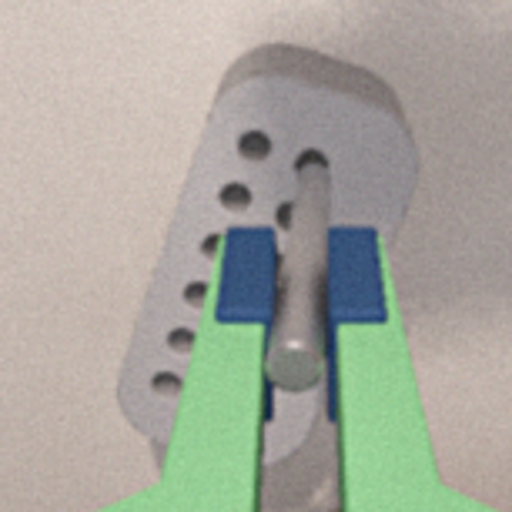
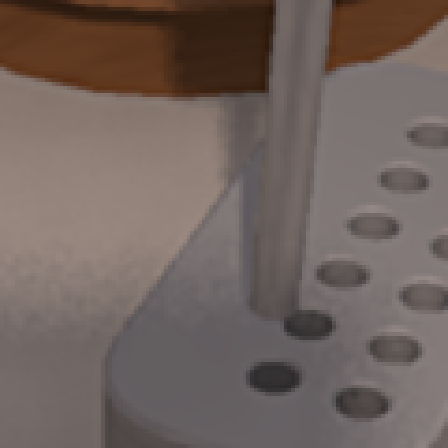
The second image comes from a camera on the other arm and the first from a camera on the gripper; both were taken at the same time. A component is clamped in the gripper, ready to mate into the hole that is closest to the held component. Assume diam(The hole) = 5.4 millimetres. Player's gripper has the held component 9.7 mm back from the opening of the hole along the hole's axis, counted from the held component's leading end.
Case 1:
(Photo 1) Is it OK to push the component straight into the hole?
No. Tilt the component's tail end 2° right and 6° away from the camera, pivoting on its tip. Shift the component 1 mm away from the camera. Then push it straight in.
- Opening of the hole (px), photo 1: (311, 166)
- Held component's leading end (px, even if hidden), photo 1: (314, 179)
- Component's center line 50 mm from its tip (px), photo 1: (302, 290)
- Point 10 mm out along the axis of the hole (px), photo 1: (311, 186)
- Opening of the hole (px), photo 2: (273, 374)
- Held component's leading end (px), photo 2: (273, 307)
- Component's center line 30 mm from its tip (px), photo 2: (296, 75)
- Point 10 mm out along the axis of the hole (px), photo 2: (277, 297)
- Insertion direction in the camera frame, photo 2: [0.02, 0.77, 0.64]
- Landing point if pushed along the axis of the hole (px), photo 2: (269, 381)
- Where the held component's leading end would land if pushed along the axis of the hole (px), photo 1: (313, 159)

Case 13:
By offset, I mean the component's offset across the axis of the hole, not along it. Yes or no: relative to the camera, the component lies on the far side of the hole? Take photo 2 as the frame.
No

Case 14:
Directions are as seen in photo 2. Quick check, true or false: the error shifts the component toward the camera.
True

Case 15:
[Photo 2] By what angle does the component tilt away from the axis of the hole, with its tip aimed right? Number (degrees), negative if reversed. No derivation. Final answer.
-2

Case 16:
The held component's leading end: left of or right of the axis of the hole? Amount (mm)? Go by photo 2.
0 mm

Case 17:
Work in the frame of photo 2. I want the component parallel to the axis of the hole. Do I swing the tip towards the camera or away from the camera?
Towards

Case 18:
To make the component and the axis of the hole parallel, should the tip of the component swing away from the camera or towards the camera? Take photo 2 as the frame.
Towards
